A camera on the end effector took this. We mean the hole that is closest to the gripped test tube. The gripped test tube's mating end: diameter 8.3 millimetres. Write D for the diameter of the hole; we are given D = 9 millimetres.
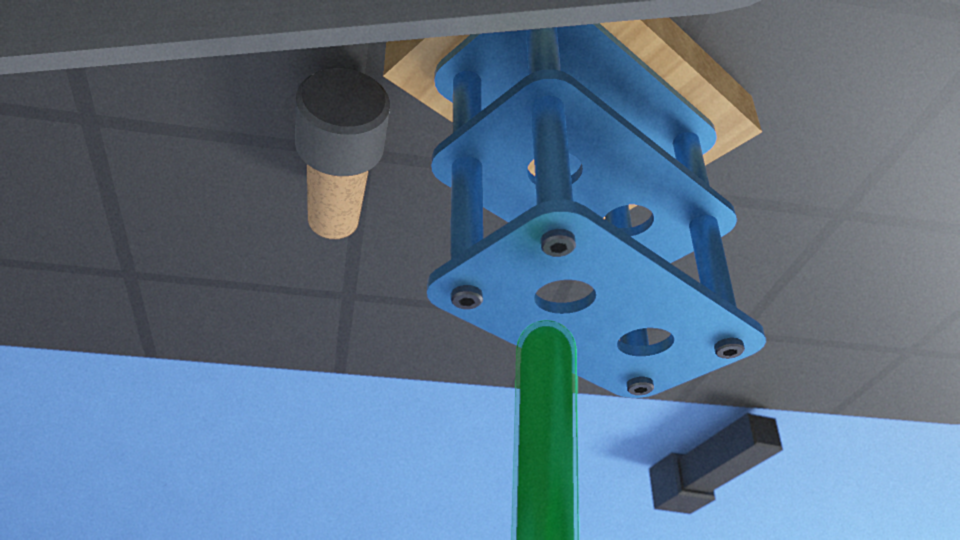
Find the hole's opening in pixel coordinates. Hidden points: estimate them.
(565, 297)
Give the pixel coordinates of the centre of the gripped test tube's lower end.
(546, 323)
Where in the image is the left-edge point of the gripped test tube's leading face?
(532, 323)
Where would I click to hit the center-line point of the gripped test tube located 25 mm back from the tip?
(545, 503)
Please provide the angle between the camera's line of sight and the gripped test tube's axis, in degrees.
63°
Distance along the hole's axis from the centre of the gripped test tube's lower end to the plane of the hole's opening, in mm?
5.8 mm
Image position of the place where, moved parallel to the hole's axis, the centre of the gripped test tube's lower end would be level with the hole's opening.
(544, 288)
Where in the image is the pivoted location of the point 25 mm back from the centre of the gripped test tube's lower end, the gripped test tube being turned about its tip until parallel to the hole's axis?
(557, 499)
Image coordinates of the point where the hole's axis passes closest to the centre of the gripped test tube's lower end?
(567, 331)
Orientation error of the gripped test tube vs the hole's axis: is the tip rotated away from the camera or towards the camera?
Towards
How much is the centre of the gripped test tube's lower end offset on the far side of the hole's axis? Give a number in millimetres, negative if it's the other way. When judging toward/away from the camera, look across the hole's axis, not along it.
-2.5
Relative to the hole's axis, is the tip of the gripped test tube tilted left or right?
Right
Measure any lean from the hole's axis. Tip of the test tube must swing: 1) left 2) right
1
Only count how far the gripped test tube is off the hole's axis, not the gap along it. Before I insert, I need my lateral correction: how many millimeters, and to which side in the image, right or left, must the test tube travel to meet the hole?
2.9 mm, right
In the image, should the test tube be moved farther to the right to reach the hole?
Yes
